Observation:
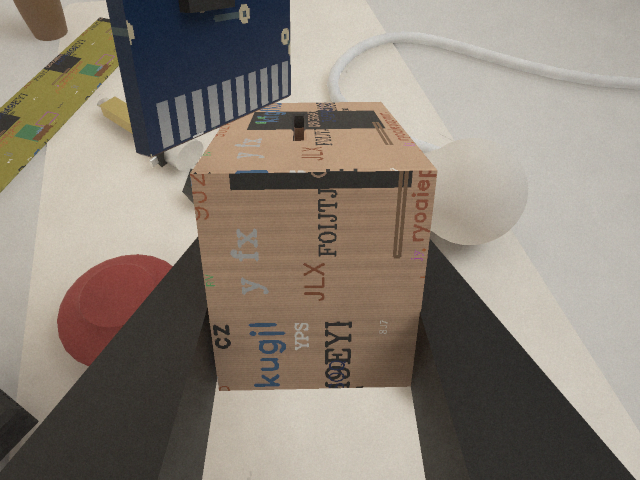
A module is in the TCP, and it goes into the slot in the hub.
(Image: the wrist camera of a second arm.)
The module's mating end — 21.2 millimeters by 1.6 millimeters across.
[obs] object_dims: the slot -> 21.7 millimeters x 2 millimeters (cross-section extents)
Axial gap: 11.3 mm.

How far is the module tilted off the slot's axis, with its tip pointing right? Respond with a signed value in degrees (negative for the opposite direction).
-0.8

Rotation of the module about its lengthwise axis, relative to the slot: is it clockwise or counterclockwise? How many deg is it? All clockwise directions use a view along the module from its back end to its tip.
30.2 deg clockwise

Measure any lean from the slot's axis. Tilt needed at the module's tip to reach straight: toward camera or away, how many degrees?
Toward, 5.3°
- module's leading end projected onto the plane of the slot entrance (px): (236, 226)
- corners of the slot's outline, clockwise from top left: (294, 114), (303, 114), (304, 140), (292, 140)
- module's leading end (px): (227, 120)

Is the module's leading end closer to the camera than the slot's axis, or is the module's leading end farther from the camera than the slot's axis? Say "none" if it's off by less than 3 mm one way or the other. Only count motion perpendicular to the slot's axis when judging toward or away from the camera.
closer

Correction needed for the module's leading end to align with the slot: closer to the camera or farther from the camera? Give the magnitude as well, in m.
0.046 m farther
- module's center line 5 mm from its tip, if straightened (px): (222, 66)
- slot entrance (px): (298, 125)
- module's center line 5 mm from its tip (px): (222, 66)

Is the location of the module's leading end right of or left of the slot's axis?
left
